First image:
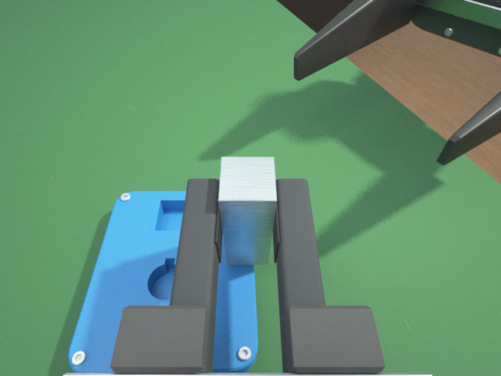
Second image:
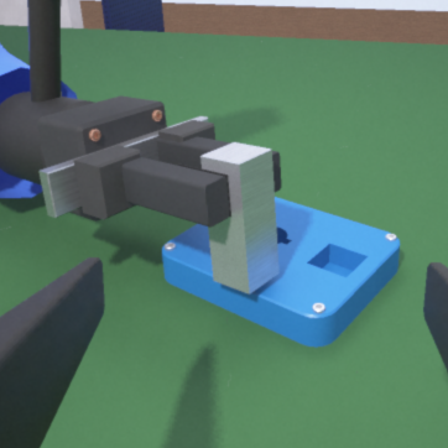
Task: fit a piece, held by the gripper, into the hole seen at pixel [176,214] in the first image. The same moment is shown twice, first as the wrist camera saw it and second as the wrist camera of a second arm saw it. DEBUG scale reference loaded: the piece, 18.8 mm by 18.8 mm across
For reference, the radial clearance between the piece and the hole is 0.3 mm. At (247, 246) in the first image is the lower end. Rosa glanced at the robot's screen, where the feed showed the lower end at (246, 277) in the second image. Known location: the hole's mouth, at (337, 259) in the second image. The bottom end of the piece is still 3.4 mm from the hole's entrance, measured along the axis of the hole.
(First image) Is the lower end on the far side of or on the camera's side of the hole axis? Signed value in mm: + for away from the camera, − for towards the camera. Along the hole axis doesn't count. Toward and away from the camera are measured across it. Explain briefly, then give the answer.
The first image: lower end at (247, 246), hole at (176, 214)
The second image: lower end at (246, 277), hole at (337, 259)
Let g be the gap along the axis, d the offset away from the first image's camera, and s the offset to the right in the first image
s ≈ 33.6 mm
In the first image it looks -22.5 mm out along the axis: 0.6 g + 0.79 d - 0.13 s = -22.5
In the second image it looks -8.9 mm out along the axis: 0.84 g - 0.2 d - 0.5 s = -8.9
Solving: g = 3.3 mm, d = -25.5 mm
Answer: -25.5
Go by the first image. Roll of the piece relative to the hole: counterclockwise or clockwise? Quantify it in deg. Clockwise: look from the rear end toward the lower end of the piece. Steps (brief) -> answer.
Across its lower end, its midline runs from (227, 246) to (267, 246)
Matched to the hole, that would run from (227, 246) to (267, 245)
So it's rolled about 2° clockwise
Answer: 2° clockwise
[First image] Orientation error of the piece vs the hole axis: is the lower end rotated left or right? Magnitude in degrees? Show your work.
Lower end at (247, 246)
50 mm back along its center line: (247, 183)
If it were straight, that would be at (253, 174)
The difference has a component of 7.3 px left
At about 2.83 px/mm, that's 7.3 / 2.83 = 2.6 mm
Its rear end leans asin(2.6 / 50) = 3° that way, so its lower end points right
Answer: 3° right
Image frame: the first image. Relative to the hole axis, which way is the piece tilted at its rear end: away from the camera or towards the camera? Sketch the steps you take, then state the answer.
If it were straight, the piece would be seen about 30° from end-on
It's seen about 25° from end-on
Its rear end leans 30 - 25 = 5° towards the camera, so its lower end points away from the camera
Answer: towards
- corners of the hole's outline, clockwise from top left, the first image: (160, 200), (196, 200), (193, 230), (154, 230)
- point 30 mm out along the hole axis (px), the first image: (167, 175)
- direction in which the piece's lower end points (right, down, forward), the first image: [0.00, 0.59, 0.81]
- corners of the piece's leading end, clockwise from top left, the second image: (213, 281), (243, 261), (279, 273), (249, 294)
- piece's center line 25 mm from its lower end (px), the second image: (242, 221)
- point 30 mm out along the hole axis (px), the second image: (339, 197)
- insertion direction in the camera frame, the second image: [0.02, 0.91, 0.42]
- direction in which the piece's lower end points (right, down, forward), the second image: [0.06, 0.94, 0.35]
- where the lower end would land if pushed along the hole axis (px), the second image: (246, 284)
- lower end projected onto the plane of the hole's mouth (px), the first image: (247, 249)
